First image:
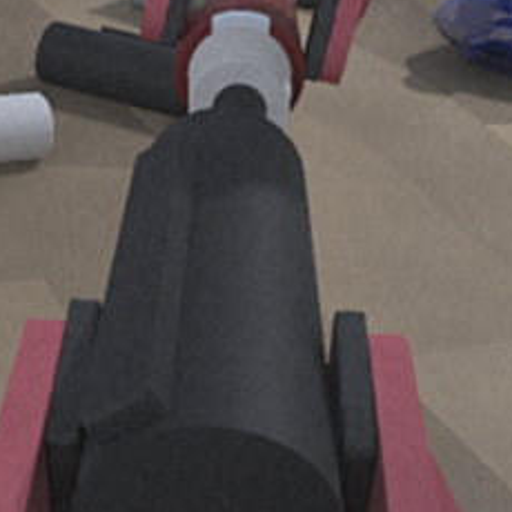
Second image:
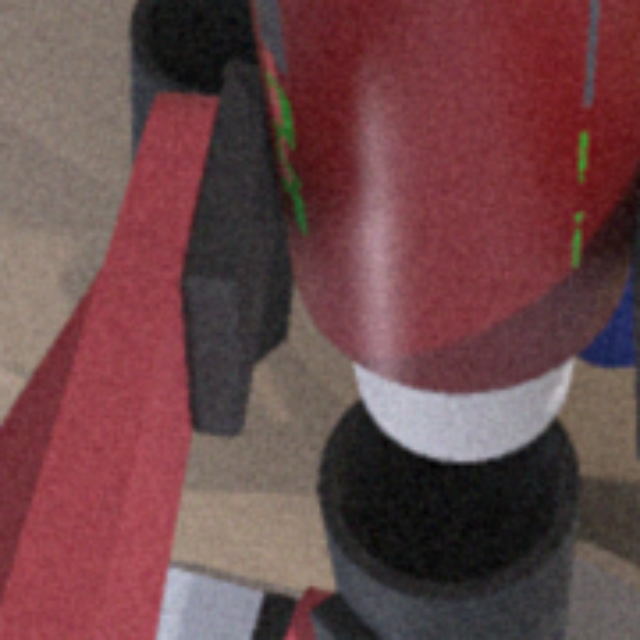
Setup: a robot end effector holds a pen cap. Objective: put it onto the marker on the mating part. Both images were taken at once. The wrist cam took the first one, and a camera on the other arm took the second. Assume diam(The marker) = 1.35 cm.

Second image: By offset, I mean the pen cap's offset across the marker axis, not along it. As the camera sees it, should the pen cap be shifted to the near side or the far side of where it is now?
the near side
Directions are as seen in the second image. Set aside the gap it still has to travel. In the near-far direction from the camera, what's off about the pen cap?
It's too far from the camera.
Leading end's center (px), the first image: (223, 182)
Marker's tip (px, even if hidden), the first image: (238, 136)
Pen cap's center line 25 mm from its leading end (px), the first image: (218, 295)
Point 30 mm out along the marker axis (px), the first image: (237, 254)
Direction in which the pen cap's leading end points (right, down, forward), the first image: [0.03, -0.27, 0.96]
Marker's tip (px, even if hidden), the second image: (465, 429)
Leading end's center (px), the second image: (448, 479)
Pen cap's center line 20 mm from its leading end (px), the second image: (453, 582)
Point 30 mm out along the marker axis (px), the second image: (469, 595)
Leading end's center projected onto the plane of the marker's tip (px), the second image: (445, 409)
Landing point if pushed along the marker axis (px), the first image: (225, 144)
